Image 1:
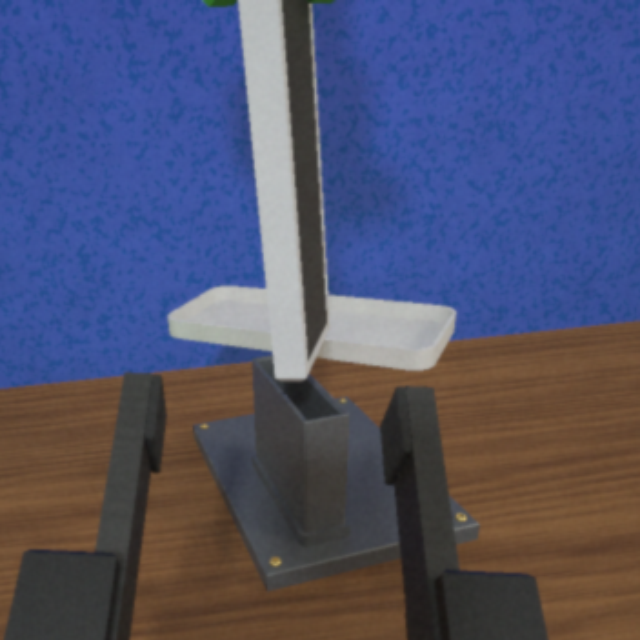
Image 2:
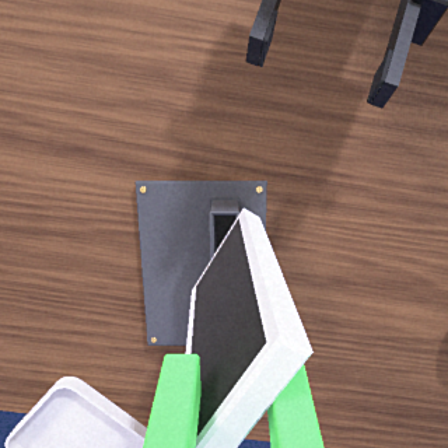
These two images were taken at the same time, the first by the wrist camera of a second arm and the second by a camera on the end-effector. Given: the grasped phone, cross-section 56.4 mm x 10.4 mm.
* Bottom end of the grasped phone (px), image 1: [305, 354]
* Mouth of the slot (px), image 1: [296, 383]
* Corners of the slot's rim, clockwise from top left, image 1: [258, 359], [285, 354], [341, 412], [308, 418]
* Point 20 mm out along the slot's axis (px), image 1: [295, 336]
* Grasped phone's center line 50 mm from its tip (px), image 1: [295, 213]
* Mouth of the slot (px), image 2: [224, 264]
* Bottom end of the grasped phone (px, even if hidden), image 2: [224, 254]
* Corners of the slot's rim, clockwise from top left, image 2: [213, 215], [235, 215], [235, 309], [215, 309]
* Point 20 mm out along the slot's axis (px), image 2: [224, 274]
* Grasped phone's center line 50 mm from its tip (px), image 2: [227, 291]
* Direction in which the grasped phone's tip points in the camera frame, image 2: [-0.05, -0.42, 0.91]
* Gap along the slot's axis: 16.5 mm
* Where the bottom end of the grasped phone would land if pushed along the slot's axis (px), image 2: [224, 247]
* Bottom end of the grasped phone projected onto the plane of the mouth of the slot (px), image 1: [305, 394]
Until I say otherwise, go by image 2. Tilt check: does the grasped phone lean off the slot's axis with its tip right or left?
Left
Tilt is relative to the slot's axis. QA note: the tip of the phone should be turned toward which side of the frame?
Right
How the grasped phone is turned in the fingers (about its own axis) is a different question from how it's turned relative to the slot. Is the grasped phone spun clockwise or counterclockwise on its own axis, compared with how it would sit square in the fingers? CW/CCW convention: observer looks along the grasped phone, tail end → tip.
Clockwise
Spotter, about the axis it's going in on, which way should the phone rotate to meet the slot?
Counterclockwise
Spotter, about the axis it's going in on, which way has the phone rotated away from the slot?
Clockwise
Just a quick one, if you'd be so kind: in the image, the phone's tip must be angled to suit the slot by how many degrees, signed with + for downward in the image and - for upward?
+5°
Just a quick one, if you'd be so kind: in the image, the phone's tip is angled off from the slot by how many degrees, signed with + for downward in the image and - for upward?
-5°
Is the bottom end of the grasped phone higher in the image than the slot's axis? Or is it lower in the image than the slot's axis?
Higher
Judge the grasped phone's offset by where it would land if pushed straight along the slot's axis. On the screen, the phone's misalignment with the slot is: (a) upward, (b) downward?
(a) upward
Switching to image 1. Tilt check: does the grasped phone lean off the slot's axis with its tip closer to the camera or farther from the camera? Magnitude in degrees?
Closer, 4°
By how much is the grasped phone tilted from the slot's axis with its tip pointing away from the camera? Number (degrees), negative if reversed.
-4
